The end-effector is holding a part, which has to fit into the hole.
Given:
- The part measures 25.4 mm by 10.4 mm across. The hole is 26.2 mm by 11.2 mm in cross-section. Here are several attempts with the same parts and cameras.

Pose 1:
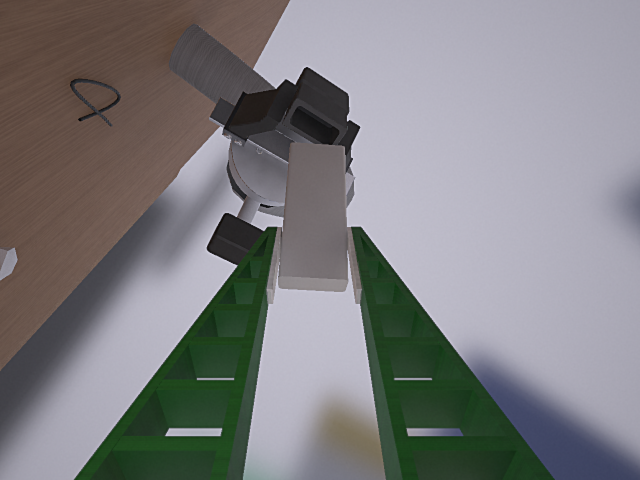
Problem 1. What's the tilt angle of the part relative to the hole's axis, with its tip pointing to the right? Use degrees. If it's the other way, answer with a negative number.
-5
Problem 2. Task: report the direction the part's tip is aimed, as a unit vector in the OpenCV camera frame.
[0.03, -0.84, 0.54]

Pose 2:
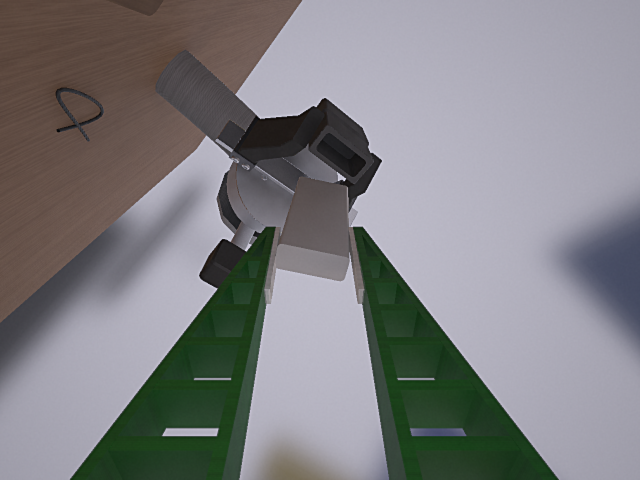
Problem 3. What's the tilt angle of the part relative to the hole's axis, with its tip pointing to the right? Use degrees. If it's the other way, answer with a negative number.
4
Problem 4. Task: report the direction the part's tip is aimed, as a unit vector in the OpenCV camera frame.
[0.07, -0.49, 0.87]

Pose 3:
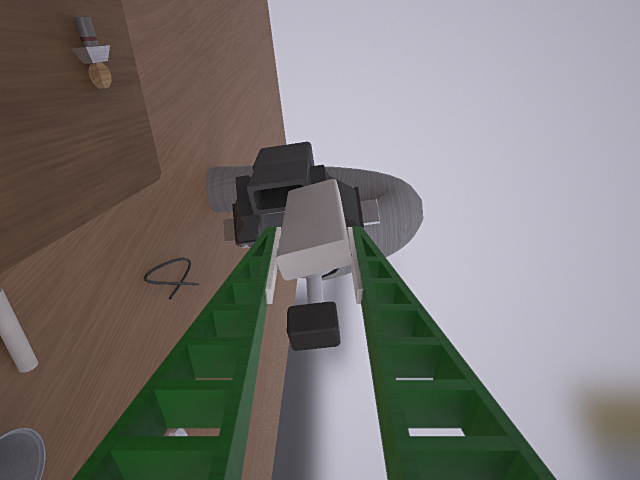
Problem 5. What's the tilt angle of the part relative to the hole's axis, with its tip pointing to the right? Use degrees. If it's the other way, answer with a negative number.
0
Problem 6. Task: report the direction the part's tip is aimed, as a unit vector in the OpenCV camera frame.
[0.00, -0.46, 0.89]

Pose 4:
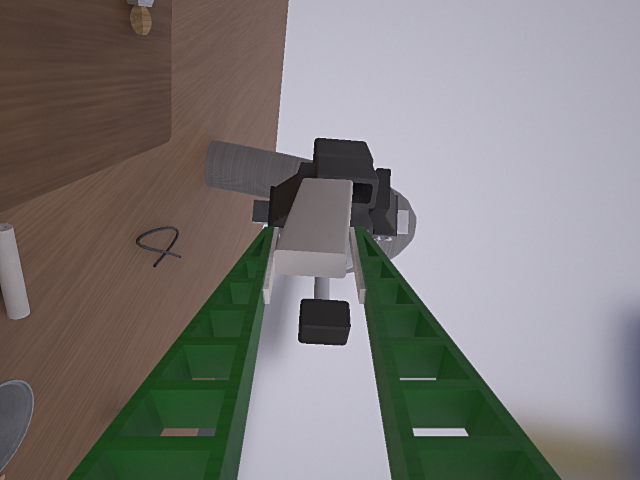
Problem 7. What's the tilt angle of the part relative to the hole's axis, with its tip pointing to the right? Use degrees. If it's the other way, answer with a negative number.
7
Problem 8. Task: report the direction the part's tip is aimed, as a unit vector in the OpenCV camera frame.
[0.12, -0.51, 0.85]

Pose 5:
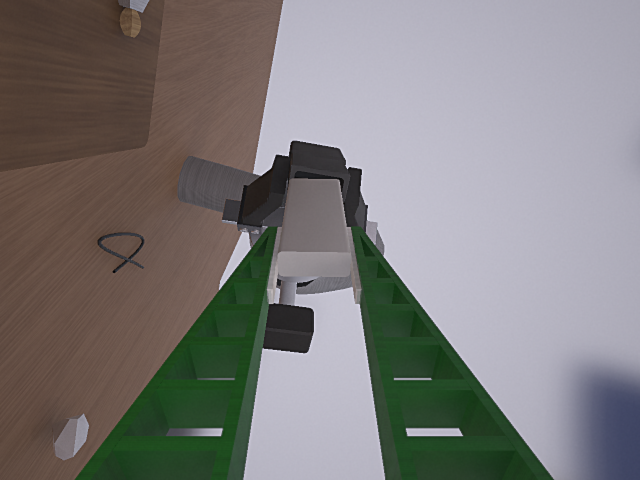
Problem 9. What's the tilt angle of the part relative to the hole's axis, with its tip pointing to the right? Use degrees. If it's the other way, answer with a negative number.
3
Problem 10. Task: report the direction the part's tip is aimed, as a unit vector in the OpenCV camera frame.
[0.00, -0.52, 0.86]

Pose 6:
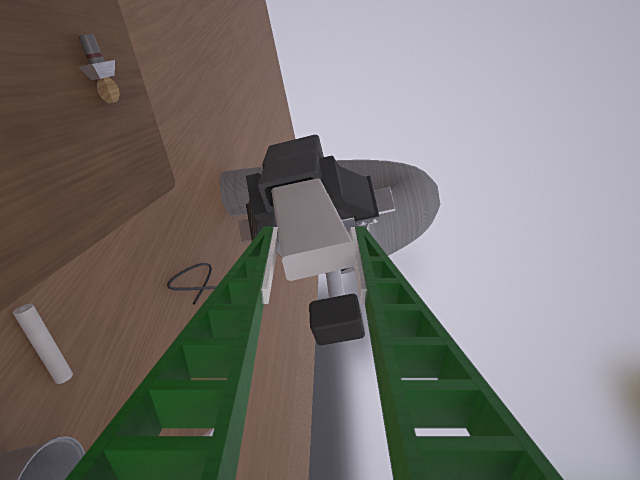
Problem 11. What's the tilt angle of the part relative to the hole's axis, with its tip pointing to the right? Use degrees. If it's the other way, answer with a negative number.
-8
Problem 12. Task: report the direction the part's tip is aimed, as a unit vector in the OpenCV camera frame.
[-0.15, -0.47, 0.87]

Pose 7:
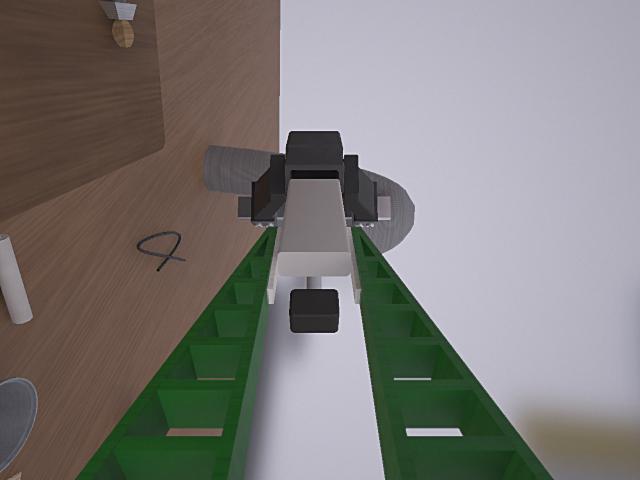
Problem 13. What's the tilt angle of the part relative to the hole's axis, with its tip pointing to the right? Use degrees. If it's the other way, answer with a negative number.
0
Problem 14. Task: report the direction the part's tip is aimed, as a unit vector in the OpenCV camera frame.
[0.00, -0.52, 0.86]

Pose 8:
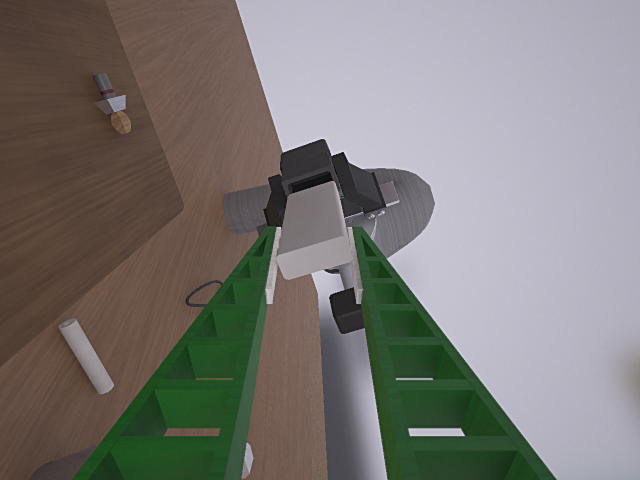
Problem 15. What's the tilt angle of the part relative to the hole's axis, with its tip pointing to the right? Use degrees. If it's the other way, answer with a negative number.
3
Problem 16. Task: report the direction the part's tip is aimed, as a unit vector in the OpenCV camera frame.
[-0.01, -0.42, 0.91]
